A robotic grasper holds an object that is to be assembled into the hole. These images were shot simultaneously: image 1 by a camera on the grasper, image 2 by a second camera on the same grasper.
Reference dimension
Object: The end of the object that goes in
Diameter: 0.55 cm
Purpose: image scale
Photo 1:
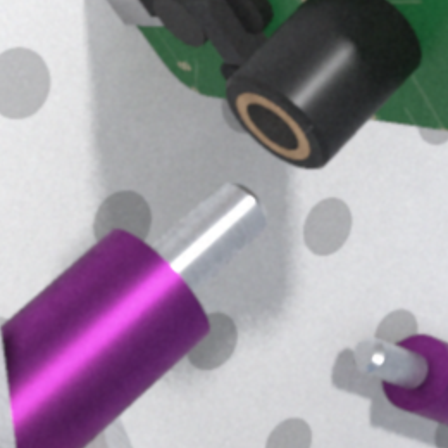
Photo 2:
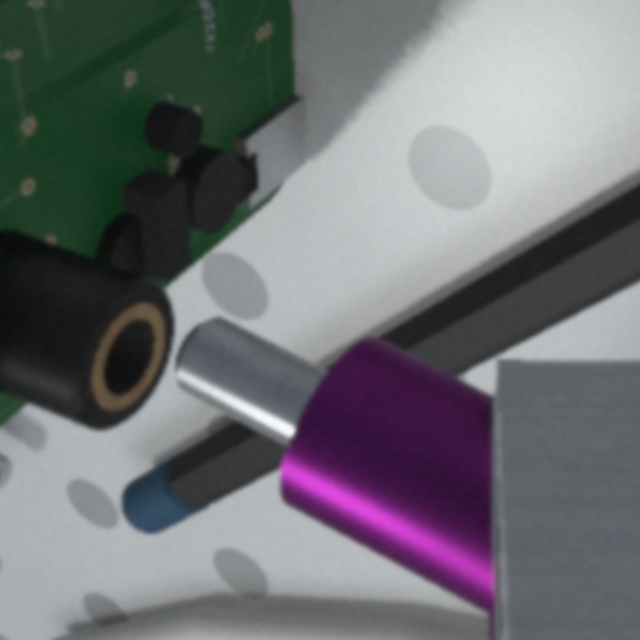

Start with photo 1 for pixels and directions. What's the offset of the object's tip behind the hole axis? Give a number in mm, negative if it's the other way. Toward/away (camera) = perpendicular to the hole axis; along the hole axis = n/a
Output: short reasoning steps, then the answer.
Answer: Photo 1: tip at (249, 201), hole at (272, 126)
Photo 2: tip at (193, 348), hole at (129, 357)
Let g be the gap along the axis, d the offset away from photo 1's camera, and s the offset to the right in photo 1
s ≈ 3.0 mm
In photo 1 it looks 5.9 mm out along the axis: 0.93 g + 0.37 d - 0.01 s = 5.9
In photo 2 it looks -2.0 mm across the axis (down is positive): -0.99 d - 0.17 s = -2.0
Solving: g = 5.8 mm, d = 1.5 mm
Answer: +1.5
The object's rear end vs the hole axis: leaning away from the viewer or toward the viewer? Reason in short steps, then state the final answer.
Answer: Tip at (249, 201)
20 mm back along its center line: (80, 352)
If it were straight, that would be at (91, 367)
The difference has a component of 1.9 px toward the viewer
At about 1.03 px/mm, that's 1.9 / 1.03 = 1.8 mm
Its rear end leans asin(1.8 / 20) = 5° that way, so its tip points away from the viewer
Answer: toward
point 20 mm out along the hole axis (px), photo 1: (113, 293)
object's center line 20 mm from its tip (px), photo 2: (455, 484)
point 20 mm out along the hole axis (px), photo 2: (384, 455)
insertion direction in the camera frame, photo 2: [-0.91, -0.32, 0.28]
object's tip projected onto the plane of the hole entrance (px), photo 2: (121, 321)
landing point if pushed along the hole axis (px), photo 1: (293, 154)
